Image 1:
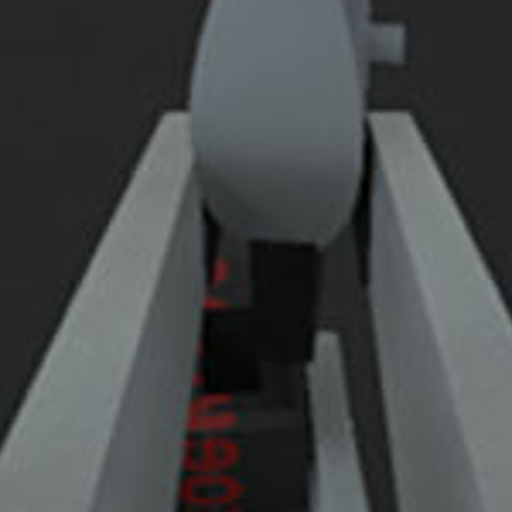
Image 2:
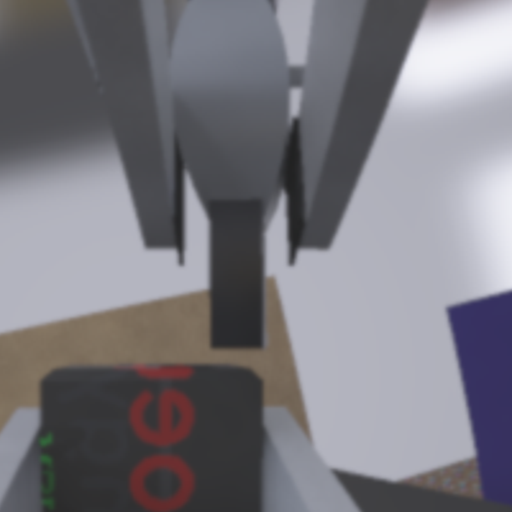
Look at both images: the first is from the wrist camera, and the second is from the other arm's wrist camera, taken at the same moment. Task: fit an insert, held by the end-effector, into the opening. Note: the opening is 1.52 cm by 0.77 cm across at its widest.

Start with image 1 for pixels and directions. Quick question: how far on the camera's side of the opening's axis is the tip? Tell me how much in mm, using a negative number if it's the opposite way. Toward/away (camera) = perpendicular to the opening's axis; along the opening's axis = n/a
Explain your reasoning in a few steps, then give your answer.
Image 1: tip at [289, 320], opening at [229, 349]
Image 2: tip at [240, 349], opening at [186, 366]
Let g be the gap along the axis, d the offset away from image 1's camera, and s the offset to the right in image 1
s ≈ 7.9 mm
In image 1 it looks 3.1 mm out along the axis: 0.66 g + 0.75 d - 0.04 s = 3.1
In image 2 it looks 2.4 mm out along the axis: 1.0 g + 0.02 d = 2.4
Solving: g = 2.4 mm, d = 2.5 mm
Answer: -2.5

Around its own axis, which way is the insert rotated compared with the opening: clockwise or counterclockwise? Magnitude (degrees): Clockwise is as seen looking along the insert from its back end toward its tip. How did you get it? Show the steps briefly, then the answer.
Across its tip, its midline runs from [262, 318] to [317, 322]
Matched to the opening, that would run from [262, 322] to [317, 318]
So it's rolled about 11° clockwise
Answer: Clockwise, 11°

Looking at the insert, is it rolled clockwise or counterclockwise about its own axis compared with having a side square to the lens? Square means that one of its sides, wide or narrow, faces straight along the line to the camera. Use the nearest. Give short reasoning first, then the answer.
Across its tip, its midline runs from [262, 318] to [317, 322]
Square to the camera, that would run from [262, 320] to [317, 320]
So it's rolled about 6° clockwise
Answer: Clockwise

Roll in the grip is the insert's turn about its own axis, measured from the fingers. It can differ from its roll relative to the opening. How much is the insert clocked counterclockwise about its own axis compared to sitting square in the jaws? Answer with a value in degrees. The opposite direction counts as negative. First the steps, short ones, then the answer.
Across its tip, its midline runs from [262, 318] to [317, 322]
Square in the fingers, that would run from [262, 320] to [317, 320]
So it's rolled about 6° clockwise
Answer: -6

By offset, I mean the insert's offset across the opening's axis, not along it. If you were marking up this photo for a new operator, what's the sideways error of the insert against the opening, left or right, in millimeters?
Right, 7.9 mm

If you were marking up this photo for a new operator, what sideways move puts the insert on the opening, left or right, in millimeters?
Left, 7.9 mm

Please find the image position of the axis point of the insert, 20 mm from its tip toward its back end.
[288, 203]

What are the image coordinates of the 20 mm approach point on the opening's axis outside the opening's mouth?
[221, 235]

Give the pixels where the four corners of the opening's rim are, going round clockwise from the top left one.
[198, 308], [255, 305], [263, 393], [200, 396]

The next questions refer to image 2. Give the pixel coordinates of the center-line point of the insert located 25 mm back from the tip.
[237, 183]

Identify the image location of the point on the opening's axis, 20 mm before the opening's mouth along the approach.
[185, 228]

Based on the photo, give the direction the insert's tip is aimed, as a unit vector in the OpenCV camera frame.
[0.01, 1.00, 0.04]

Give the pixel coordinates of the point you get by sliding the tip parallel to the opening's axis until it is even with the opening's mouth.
[240, 365]

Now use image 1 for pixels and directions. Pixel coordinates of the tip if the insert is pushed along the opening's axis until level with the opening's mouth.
[289, 332]

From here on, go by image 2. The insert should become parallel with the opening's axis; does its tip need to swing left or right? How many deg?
0°

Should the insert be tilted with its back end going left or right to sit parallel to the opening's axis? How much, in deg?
0°
